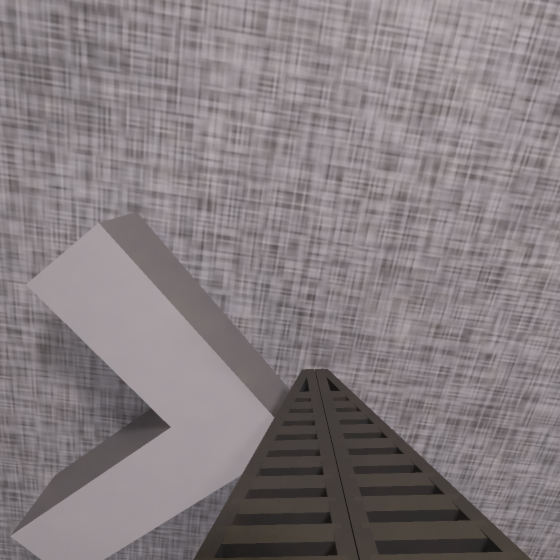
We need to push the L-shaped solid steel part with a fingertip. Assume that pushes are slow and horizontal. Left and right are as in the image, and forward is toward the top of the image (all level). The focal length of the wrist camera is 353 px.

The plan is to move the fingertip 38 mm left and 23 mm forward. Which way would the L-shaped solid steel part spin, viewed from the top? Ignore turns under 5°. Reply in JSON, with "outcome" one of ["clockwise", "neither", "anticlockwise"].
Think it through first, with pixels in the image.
The push goes from (314, 384) to (192, 319).
In the image, it goes mostly left.
The center of mass is at (156, 413).
The push's line passes above the center of mass.
Pushing left, above the center of mass, turns it counterclockwise.
Answer: {"outcome": "anticlockwise"}
